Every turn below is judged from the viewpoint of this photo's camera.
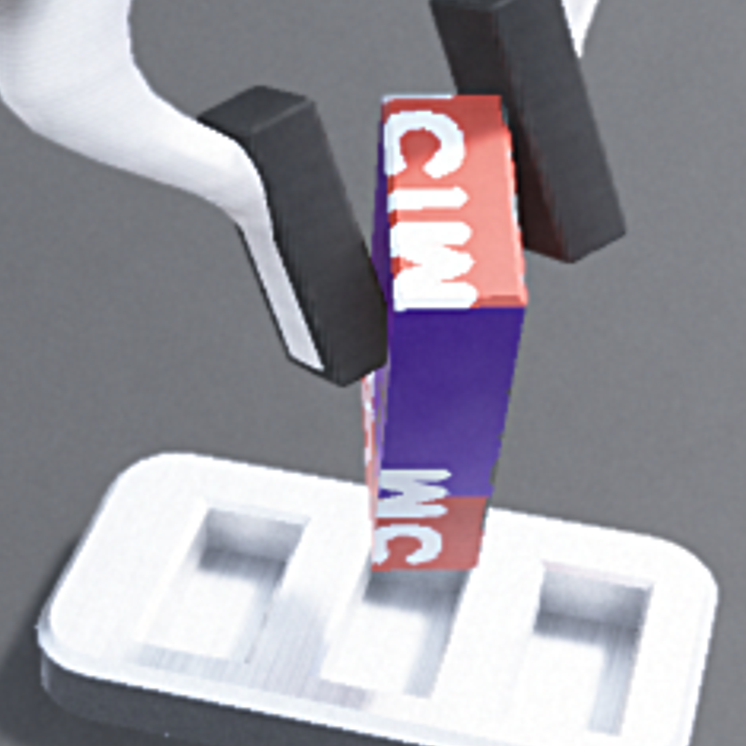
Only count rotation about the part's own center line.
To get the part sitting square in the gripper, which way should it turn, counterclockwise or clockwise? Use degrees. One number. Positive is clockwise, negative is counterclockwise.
-30
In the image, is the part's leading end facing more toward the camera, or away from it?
away
